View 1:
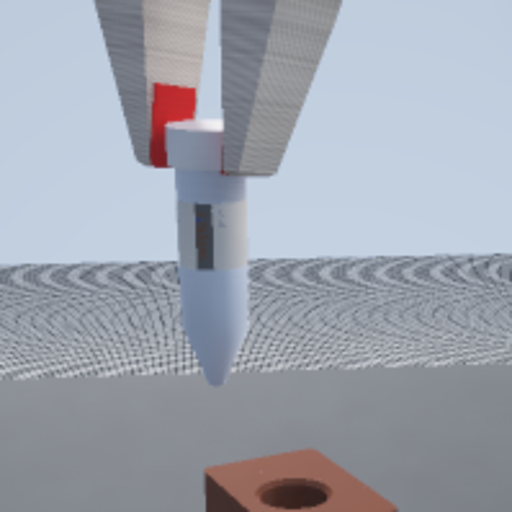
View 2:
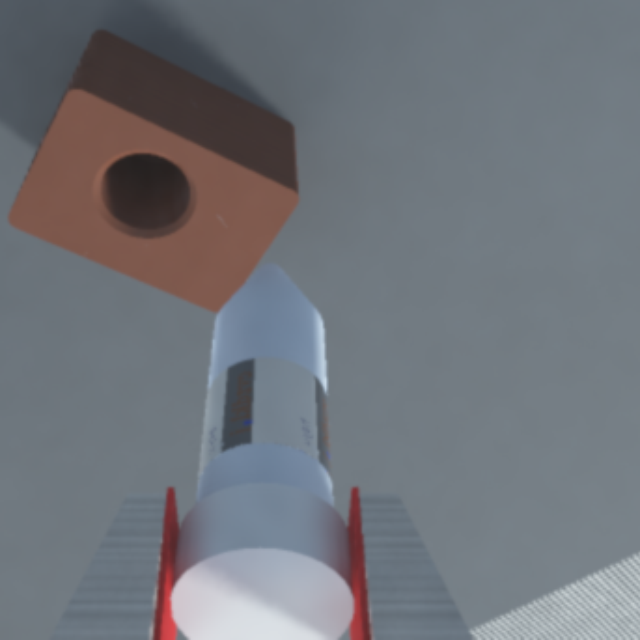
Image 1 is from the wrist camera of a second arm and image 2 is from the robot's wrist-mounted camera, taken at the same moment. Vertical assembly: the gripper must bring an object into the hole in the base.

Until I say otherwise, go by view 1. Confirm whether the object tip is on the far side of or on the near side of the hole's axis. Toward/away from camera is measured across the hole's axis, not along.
Far side
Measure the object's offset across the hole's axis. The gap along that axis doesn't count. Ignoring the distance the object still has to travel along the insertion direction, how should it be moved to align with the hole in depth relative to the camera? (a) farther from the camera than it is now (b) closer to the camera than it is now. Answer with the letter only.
b
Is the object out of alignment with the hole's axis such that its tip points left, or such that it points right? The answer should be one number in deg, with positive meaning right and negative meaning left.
-1
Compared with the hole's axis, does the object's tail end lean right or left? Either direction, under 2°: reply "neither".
neither
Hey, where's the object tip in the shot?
[217, 383]
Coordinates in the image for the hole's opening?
[293, 493]
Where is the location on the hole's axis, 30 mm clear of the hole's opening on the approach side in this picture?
[292, 395]
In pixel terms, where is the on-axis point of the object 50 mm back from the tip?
[211, 210]
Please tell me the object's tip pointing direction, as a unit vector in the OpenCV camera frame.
[-0.01, 0.90, 0.44]
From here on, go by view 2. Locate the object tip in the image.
[270, 273]
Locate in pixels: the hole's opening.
[144, 195]
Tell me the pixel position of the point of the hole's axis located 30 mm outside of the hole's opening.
[127, 276]
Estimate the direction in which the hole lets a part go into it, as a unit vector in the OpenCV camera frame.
[-0.01, -0.53, 0.85]
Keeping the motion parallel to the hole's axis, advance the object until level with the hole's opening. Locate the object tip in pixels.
[269, 196]
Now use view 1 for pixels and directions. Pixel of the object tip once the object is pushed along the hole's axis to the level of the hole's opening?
[220, 473]
